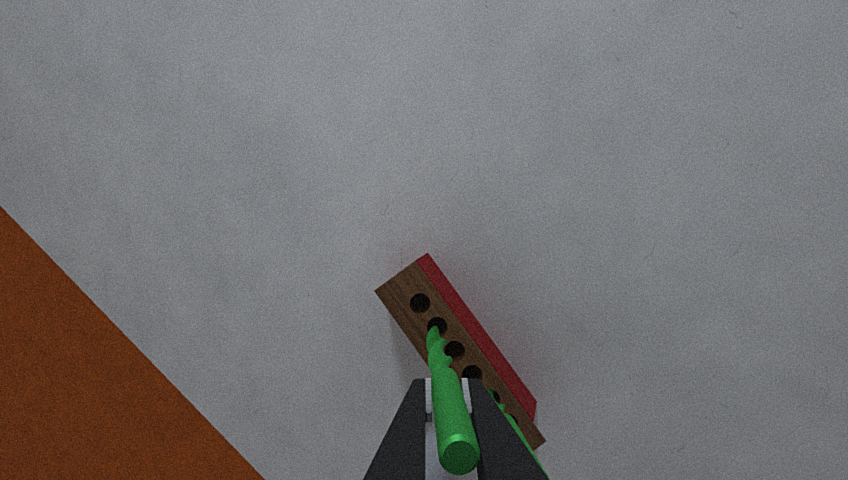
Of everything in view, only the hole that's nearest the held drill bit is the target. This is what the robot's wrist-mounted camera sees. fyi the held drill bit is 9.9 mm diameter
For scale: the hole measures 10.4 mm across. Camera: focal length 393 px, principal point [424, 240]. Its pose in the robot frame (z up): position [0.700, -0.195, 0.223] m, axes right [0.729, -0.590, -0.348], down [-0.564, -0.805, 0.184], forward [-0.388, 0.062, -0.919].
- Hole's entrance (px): [437, 327]
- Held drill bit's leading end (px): [435, 335]
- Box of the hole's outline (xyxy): [426, 316, 447, 337]
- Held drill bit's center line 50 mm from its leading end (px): [442, 372]
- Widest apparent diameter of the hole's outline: 21 px
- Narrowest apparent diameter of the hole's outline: 21 px
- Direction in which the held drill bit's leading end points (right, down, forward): [-0.03, -0.03, 1.00]
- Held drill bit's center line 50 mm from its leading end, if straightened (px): [439, 357]
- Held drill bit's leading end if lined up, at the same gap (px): [437, 327]
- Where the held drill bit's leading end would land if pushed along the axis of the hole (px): [435, 335]

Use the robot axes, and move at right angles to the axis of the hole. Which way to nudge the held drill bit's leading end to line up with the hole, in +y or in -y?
+y

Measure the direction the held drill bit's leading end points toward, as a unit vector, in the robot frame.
[-0.39, 0.10, -0.91]

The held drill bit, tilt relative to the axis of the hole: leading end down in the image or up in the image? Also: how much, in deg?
Up, 6°

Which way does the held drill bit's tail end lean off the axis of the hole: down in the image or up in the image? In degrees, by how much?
Down, 6°

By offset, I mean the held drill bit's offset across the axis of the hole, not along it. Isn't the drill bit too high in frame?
No

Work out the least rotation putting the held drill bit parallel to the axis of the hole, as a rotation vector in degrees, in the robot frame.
[-5, 3, 3]
